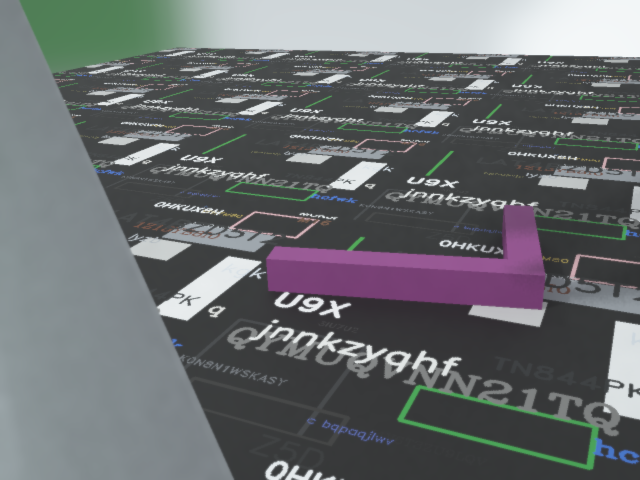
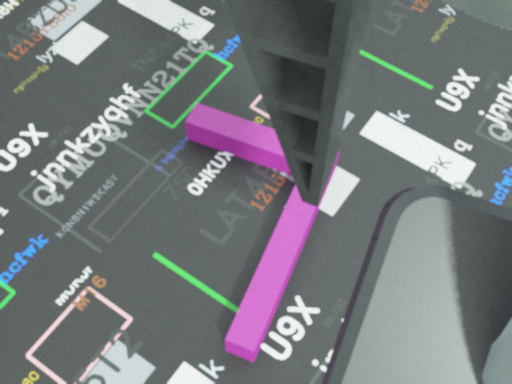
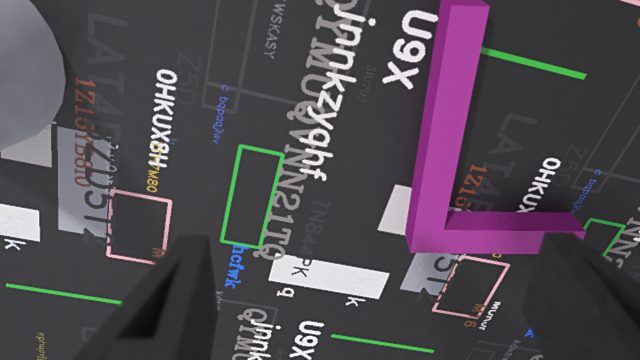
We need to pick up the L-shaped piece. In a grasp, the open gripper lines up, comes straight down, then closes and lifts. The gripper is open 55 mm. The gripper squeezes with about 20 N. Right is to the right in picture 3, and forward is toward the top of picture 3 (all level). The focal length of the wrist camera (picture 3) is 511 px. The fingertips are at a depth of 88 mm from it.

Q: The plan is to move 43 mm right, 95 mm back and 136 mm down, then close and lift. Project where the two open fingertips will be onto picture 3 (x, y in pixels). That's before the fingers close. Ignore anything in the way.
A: (362, 229) and (472, 228)

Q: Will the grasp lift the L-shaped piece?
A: No

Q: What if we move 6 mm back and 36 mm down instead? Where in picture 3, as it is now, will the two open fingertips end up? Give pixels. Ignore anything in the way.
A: (239, 190) and (469, 189)

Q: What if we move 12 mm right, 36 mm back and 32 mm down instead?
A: (294, 293) and (503, 290)

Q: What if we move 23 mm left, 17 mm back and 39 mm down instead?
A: (152, 221) and (370, 219)

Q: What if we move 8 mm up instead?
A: (206, 312) and (551, 307)

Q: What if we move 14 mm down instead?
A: (224, 224) and (505, 222)

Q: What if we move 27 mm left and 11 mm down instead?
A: (75, 239) and (368, 236)
